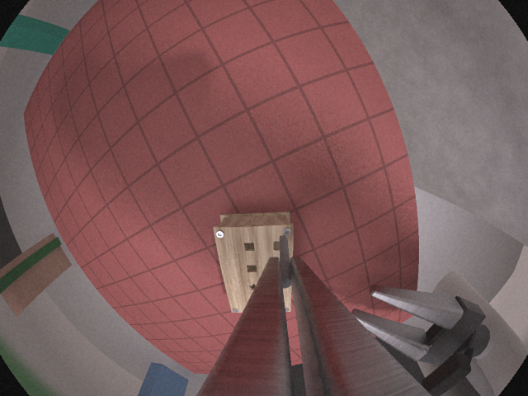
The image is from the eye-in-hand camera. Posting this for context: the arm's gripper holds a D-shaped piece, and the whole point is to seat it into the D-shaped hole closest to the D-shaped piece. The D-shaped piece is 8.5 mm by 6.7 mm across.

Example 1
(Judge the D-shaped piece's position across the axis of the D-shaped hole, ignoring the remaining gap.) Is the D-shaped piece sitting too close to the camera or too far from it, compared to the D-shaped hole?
Too close
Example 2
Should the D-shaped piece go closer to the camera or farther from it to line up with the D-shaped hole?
Farther
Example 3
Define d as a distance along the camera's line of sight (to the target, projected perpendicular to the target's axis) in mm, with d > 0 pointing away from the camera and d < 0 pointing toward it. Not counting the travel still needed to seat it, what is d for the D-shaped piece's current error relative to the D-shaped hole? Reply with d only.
-5
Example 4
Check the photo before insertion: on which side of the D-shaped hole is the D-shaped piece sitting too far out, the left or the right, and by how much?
The right, 5 mm
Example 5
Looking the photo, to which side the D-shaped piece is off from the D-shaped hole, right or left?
Right
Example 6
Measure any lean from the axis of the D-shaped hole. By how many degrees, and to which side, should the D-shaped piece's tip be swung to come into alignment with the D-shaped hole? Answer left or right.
3 degrees, left
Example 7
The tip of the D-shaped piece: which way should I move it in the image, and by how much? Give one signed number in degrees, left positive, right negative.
3°
